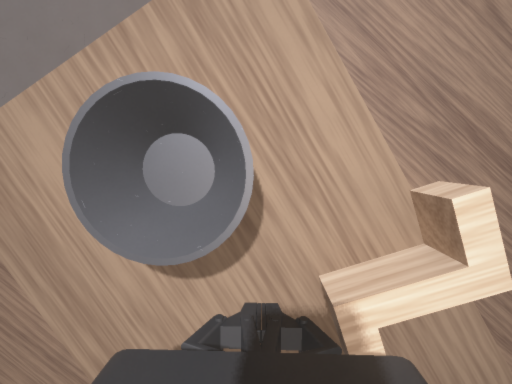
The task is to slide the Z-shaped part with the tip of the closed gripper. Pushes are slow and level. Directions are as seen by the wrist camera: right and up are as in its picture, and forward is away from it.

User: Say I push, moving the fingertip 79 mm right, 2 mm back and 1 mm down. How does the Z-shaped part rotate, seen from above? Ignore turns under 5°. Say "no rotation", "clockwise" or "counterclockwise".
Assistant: counterclockwise
